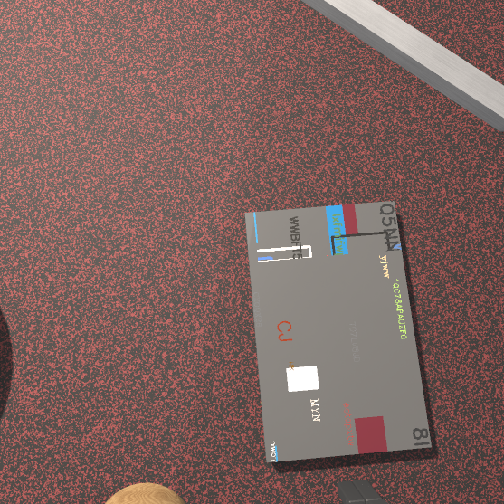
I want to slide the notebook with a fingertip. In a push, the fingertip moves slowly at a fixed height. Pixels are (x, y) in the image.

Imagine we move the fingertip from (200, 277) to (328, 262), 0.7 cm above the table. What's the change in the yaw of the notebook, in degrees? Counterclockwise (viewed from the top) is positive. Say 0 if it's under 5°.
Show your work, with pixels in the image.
In the image, it goes mostly right.
The center of mass is at (331, 324).
The push's line passes above the center of mass.
Pushing right, above the center of mass, turns it clockwise.
Answer: -29
